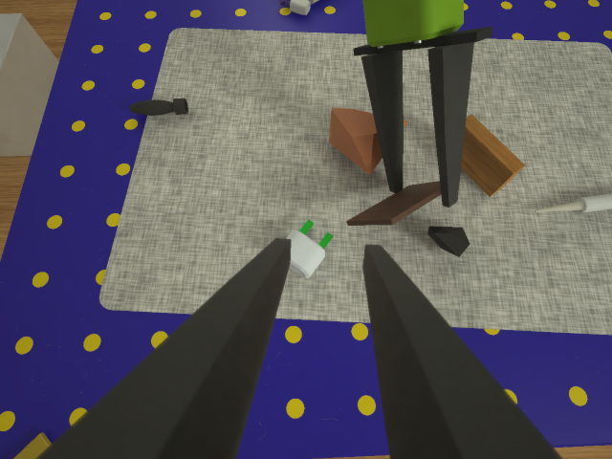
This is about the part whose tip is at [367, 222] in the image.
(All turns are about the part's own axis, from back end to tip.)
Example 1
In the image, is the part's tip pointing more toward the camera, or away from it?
toward

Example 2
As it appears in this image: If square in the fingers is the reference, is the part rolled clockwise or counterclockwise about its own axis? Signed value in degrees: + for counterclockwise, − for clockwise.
18

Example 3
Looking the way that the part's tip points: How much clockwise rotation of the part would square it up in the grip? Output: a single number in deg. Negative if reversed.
-18

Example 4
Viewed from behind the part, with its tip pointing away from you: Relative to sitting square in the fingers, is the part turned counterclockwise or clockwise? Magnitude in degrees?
clockwise, 18 degrees

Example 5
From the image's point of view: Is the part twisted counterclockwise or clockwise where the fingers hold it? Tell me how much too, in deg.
counterclockwise, 18 degrees
